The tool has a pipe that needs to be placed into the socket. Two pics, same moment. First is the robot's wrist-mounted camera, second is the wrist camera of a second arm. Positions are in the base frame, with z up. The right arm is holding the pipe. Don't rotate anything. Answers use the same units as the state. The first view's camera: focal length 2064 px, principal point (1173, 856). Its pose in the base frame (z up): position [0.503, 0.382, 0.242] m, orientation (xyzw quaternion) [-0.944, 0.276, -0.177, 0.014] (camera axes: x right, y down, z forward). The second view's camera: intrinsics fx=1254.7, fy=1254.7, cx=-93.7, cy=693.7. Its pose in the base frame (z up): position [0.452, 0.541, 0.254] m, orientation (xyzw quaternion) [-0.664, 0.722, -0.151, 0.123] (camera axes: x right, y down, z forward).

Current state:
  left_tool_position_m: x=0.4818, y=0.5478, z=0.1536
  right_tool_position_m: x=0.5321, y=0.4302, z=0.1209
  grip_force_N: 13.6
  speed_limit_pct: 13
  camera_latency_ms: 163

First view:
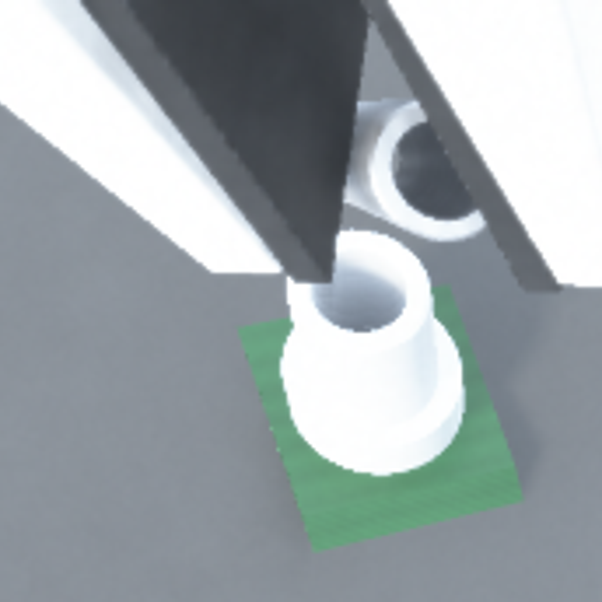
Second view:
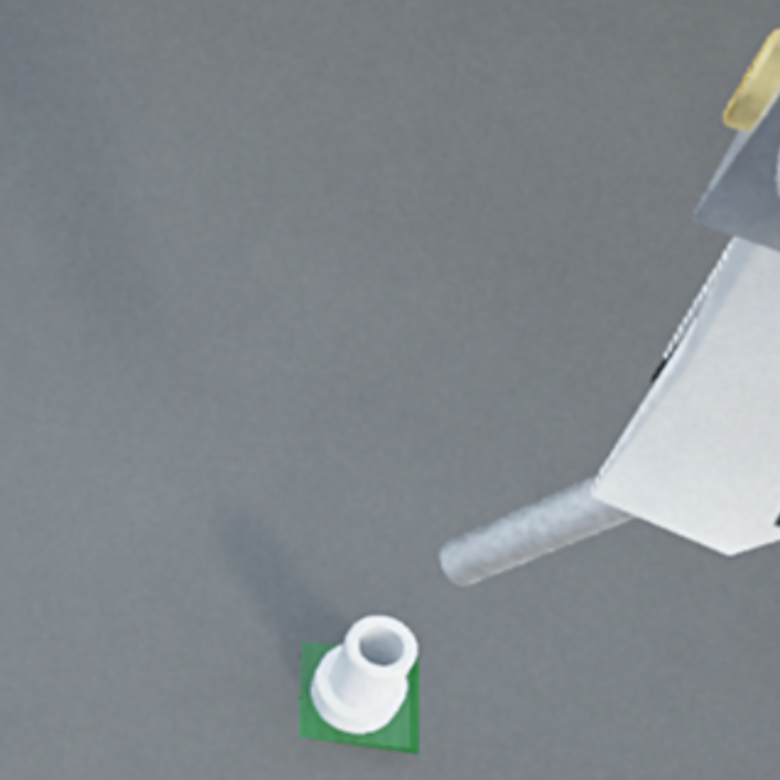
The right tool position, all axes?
x=0.5321, y=0.4302, z=0.1209
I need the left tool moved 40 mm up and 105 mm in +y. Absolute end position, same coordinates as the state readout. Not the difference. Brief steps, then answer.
Now at x=0.4818, y=0.5478, z=0.1536
Move by x=0.0000, y=0.1050, z=0.0400
x: 0.4818 + 0.0000 = 0.4818
y: 0.5478 + 0.1050 = 0.6528
z: 0.1536 + 0.0400 = 0.1936
Answer: x=0.4818, y=0.6528, z=0.1936
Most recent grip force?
13.6 N
